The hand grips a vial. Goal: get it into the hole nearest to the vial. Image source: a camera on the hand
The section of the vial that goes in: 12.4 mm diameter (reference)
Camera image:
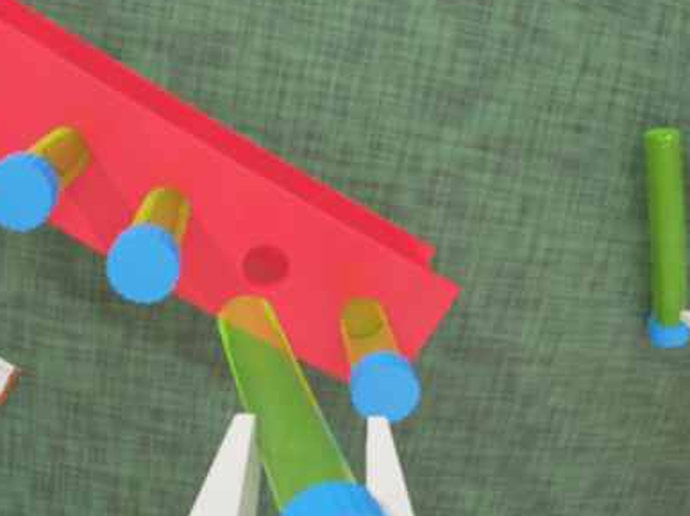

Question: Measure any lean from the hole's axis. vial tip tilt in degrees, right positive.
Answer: -10
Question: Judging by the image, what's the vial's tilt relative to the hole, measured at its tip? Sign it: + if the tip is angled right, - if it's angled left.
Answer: -10°
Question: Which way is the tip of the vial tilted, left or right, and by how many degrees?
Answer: Left, 10 degrees
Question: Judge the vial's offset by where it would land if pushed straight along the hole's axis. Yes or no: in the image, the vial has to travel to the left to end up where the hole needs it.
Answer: No
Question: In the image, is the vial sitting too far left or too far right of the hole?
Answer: Left
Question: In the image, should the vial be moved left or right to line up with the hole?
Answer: Right
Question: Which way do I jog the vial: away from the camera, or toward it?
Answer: away
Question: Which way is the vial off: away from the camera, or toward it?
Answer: toward
